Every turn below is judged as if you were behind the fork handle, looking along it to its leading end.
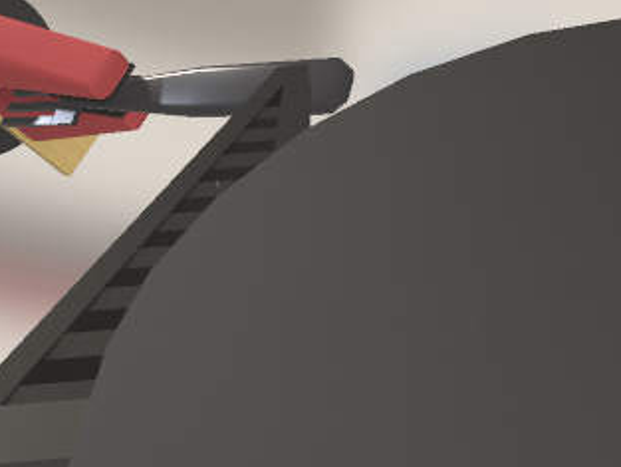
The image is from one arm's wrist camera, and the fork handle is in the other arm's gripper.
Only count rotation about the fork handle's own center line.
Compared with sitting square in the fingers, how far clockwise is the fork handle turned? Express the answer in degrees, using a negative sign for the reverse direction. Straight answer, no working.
12.0

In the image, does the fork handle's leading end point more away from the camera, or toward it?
Toward
